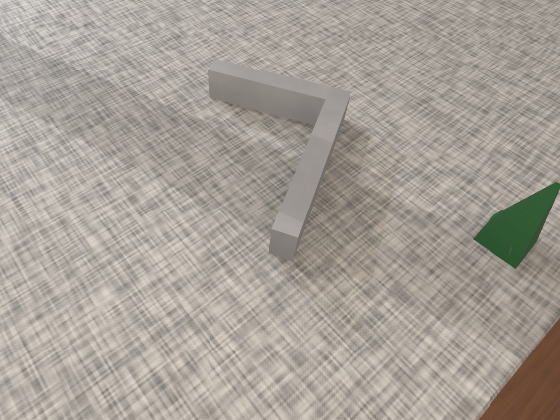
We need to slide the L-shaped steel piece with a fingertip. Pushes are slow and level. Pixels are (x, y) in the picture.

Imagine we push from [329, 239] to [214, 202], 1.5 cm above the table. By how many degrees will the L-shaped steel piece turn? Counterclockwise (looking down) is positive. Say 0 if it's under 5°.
-36
